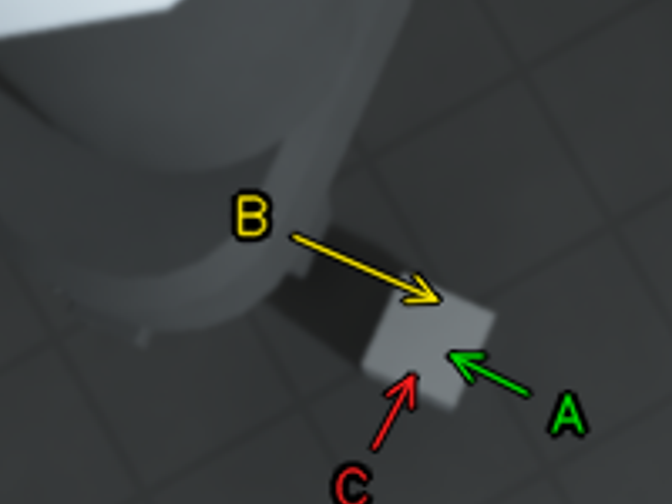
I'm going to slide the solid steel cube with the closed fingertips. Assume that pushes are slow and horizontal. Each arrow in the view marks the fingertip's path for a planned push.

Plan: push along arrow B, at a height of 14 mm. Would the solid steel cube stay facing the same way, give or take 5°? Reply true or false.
false

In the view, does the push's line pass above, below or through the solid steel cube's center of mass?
Above it

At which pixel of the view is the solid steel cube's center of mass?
(428, 345)

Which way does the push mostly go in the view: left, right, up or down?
right

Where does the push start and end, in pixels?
From (294, 236) to (435, 299)
